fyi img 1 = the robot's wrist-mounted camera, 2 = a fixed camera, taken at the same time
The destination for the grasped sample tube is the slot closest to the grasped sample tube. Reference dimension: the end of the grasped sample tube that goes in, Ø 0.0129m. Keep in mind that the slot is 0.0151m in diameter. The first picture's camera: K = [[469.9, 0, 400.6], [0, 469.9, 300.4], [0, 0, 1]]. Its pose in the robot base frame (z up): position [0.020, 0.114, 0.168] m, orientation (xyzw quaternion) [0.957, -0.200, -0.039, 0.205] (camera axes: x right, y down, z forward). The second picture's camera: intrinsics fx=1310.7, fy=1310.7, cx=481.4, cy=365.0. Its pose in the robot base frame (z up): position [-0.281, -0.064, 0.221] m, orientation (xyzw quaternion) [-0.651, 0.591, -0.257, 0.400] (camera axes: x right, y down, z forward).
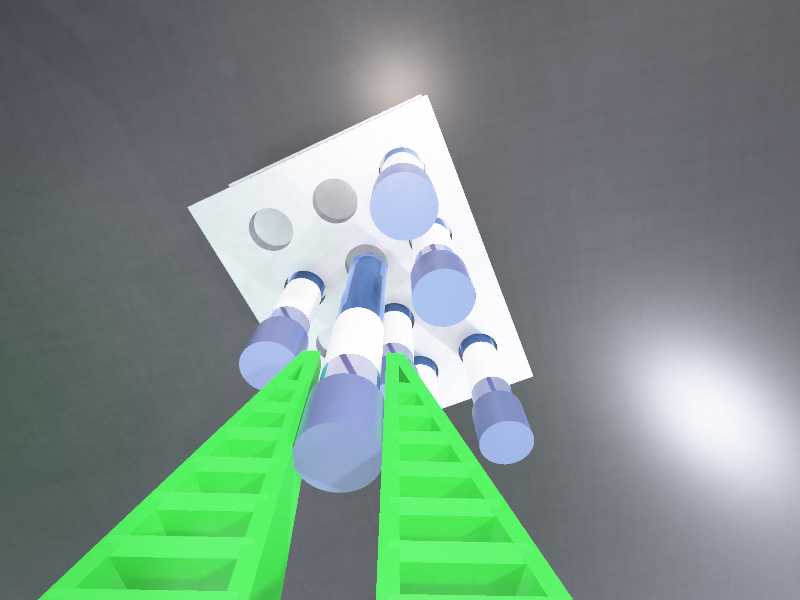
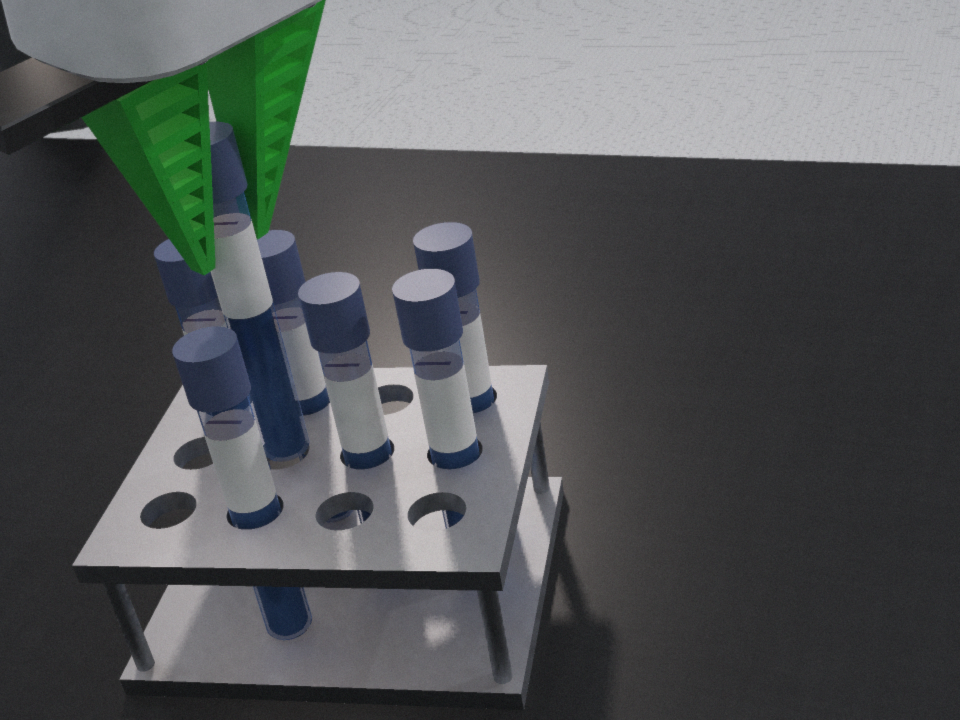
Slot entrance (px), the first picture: x=366, y=264
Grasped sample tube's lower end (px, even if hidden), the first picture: x=368, y=269
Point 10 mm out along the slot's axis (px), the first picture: x=364, y=274
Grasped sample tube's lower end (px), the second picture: x=287, y=448
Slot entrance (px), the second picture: x=282, y=452
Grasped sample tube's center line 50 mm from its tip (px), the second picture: x=243, y=292
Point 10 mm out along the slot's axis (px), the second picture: x=274, y=423
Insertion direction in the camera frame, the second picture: [0.14, 0.83, 0.55]
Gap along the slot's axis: 1 mm
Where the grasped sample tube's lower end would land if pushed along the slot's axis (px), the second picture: x=287, y=451
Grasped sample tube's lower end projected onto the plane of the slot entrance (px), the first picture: x=368, y=268
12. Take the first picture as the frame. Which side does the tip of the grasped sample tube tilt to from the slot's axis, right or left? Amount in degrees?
0 degrees
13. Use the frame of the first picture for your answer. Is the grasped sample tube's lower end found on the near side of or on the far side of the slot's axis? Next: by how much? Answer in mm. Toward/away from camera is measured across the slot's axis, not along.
Far side, 1 mm
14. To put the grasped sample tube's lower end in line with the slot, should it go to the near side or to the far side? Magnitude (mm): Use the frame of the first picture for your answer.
Near side, 1 mm
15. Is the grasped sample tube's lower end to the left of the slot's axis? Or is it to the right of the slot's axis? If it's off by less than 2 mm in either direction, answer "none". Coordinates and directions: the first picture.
none
